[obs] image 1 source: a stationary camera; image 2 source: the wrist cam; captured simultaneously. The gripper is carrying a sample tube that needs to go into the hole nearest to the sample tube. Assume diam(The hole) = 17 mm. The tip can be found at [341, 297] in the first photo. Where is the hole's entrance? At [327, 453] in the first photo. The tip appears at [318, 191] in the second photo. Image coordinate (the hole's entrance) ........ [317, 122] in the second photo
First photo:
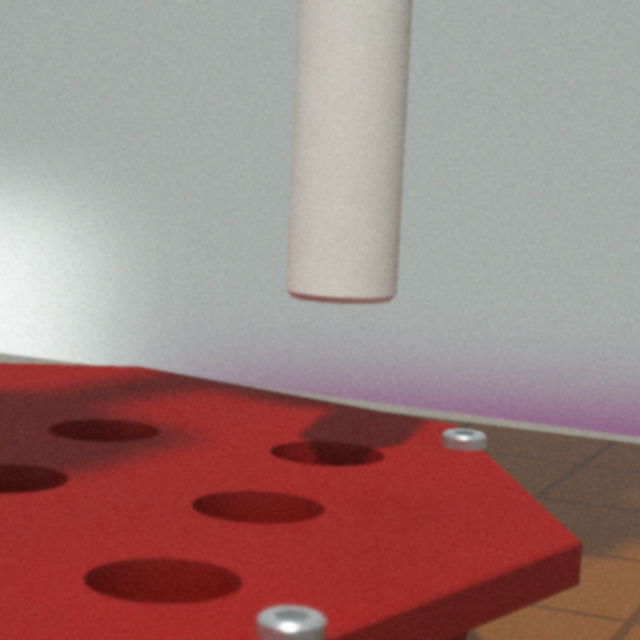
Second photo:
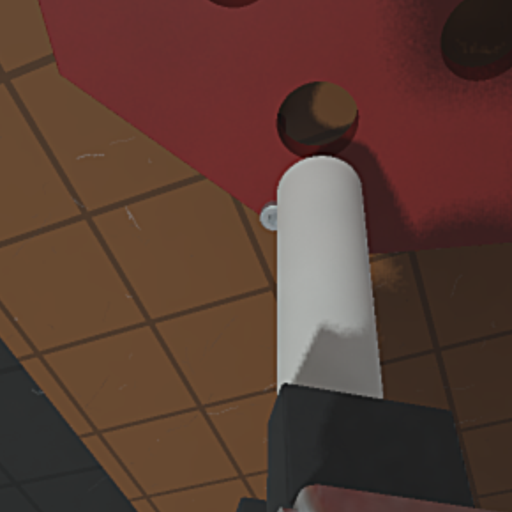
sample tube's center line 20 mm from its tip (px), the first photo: [347, 158]
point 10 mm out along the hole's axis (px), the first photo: [330, 386]
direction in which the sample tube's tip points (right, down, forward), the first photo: [-0.05, 0.98, 0.17]
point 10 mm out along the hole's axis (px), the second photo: [318, 149]
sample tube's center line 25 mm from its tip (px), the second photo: [323, 276]
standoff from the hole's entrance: 23 mm
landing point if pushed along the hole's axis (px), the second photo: [316, 127]
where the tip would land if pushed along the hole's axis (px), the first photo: [333, 452]
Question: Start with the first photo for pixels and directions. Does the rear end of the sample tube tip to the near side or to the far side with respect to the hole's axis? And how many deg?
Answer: 1 degree to the far side
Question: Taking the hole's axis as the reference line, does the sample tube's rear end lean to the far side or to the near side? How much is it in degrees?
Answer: 1 degree to the far side
